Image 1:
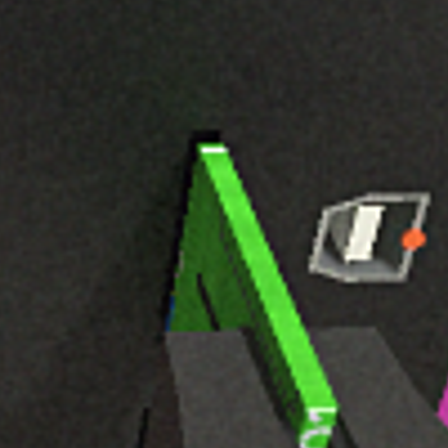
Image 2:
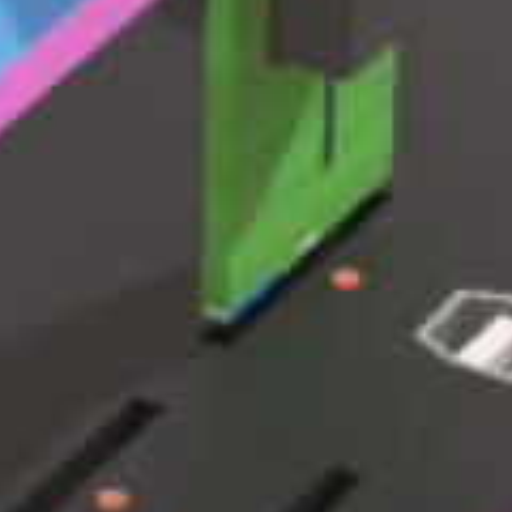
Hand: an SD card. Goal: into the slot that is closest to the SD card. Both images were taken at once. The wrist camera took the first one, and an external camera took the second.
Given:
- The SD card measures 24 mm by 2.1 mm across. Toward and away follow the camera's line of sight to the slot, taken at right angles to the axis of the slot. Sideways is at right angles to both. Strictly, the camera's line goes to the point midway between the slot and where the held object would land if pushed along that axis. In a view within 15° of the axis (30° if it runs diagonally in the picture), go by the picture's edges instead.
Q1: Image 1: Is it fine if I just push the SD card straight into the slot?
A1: Yes. It's lined up and straight, so push it straight in.
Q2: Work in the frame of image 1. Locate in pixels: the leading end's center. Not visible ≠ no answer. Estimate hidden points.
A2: (190, 255)
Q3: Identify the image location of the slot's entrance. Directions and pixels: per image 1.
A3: (186, 242)
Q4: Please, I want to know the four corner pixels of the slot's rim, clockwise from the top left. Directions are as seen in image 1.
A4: (190, 130), (221, 129), (181, 342), (154, 343)
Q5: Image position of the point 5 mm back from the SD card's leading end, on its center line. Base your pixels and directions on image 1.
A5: (203, 290)
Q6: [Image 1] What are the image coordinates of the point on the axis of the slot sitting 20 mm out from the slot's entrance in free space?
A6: (241, 395)
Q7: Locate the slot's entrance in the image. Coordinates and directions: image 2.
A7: (297, 265)
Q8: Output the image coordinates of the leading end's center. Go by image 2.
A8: (298, 244)
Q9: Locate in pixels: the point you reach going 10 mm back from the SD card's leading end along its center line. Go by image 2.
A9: (300, 130)
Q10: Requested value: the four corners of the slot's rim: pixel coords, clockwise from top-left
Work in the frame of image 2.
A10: (197, 339), (364, 184), (395, 194), (228, 350)
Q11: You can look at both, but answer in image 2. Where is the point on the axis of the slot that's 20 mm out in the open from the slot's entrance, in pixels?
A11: (303, 36)
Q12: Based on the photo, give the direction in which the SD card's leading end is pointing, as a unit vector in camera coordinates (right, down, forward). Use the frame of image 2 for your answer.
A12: [-0.02, 0.85, 0.52]
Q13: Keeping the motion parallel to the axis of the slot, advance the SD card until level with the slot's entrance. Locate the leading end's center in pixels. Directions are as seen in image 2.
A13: (297, 265)
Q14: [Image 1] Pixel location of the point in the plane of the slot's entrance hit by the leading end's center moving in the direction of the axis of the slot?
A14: (186, 242)
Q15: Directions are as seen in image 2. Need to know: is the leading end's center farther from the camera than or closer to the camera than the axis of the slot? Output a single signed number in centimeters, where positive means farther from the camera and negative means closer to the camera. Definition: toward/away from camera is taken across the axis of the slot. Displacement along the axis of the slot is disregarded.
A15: 0.00
